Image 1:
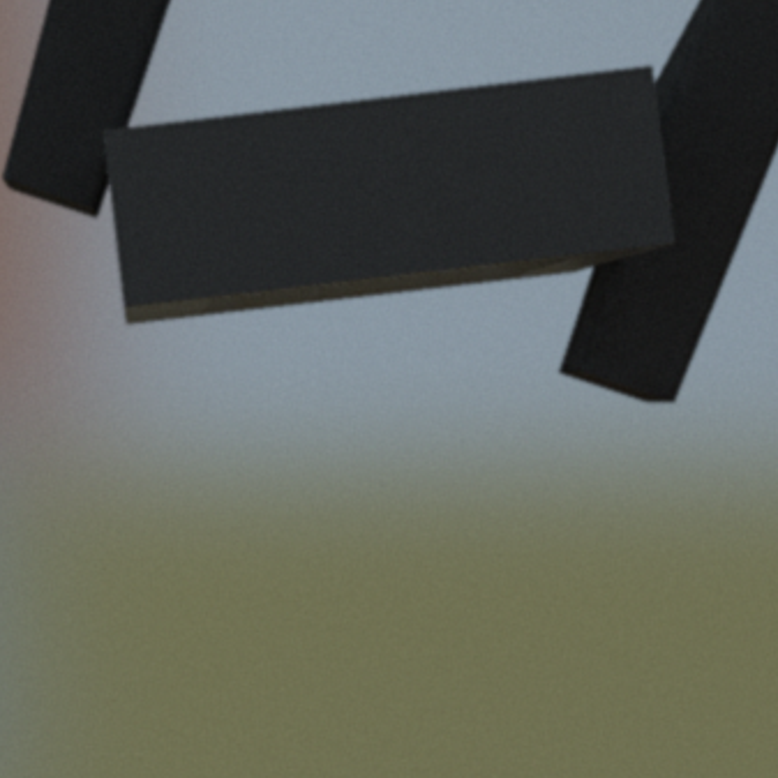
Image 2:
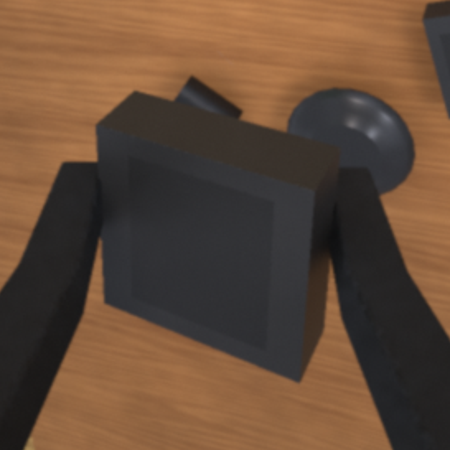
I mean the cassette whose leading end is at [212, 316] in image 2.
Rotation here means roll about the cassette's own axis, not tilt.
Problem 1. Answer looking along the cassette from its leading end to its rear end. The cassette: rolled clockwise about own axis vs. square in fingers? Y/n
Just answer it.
No
